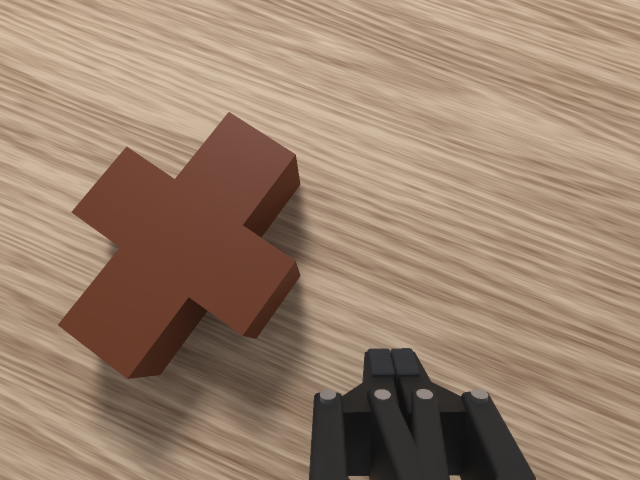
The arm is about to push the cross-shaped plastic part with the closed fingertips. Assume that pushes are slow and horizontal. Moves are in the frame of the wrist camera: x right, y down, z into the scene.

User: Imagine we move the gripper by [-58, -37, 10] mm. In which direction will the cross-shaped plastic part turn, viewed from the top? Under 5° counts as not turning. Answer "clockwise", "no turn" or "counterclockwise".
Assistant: no turn

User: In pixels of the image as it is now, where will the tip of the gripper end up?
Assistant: [224, 268]

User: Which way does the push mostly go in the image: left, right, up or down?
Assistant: left

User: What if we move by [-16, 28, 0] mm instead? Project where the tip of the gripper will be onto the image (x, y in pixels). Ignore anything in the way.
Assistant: [341, 461]

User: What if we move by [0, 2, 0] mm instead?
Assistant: [388, 384]
